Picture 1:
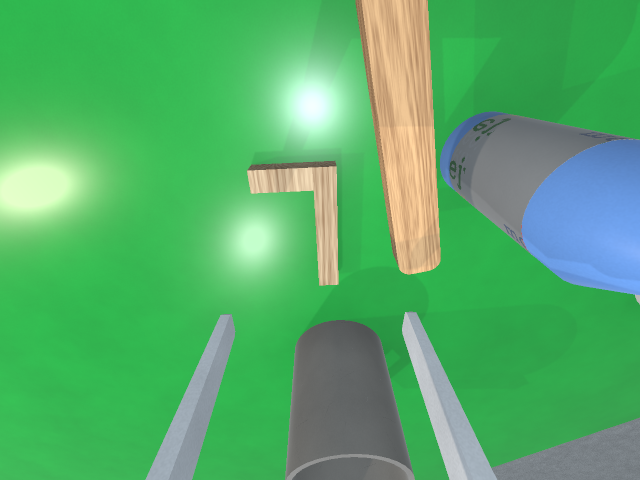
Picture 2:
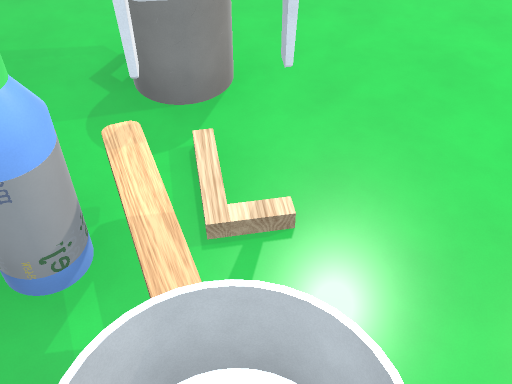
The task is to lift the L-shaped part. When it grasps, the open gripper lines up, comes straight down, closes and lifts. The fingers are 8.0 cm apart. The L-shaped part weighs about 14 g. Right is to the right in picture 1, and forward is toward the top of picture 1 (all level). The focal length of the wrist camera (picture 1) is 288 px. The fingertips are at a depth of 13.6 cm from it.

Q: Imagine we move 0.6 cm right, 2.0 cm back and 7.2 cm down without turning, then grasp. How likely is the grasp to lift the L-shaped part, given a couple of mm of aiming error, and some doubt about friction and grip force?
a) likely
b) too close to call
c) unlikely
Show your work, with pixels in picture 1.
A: Open fingertips: (270, 268) and (380, 267)
Their height above the table: 1.0 cm
Way in: clear.
The fingers overlap it by 0.3 cm from their tips.
Width at the pads: 1.3 cm
Once gripped, the pads press on it head-on.
Weight: about 14 g
Center of mass: (313, 213), 4.2 cm horizontally from the middle of where it's gripped
The pads can hold that.
Answer: a

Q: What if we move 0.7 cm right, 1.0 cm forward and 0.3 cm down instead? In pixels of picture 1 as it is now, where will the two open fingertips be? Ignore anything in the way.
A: (247, 302) and (419, 299)

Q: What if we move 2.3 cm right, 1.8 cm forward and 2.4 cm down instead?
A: (284, 261) and (439, 259)

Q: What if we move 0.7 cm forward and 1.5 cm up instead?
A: (222, 337) and (415, 334)

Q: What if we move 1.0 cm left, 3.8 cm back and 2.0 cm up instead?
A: (213, 413) and (382, 410)
